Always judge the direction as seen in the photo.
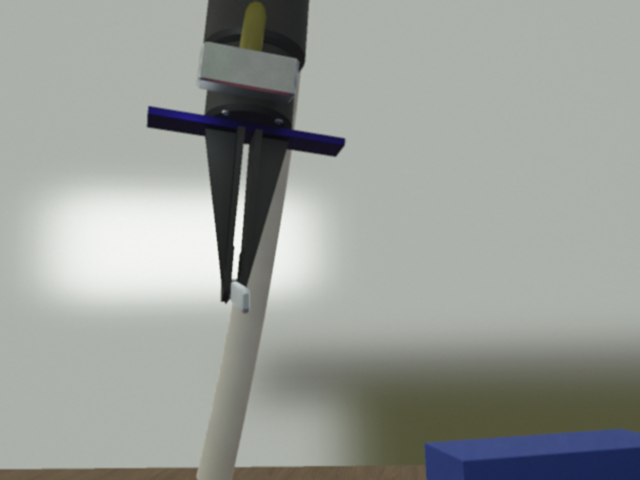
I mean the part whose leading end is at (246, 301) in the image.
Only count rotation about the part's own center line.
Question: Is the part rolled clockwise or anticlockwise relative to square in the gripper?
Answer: Anticlockwise
